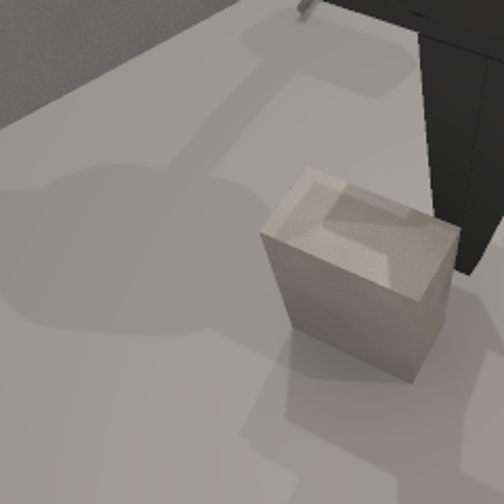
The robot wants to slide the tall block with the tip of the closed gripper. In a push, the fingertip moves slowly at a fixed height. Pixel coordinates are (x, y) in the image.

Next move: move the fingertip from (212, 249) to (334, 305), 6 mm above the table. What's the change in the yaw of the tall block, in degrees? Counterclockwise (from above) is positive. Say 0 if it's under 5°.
0
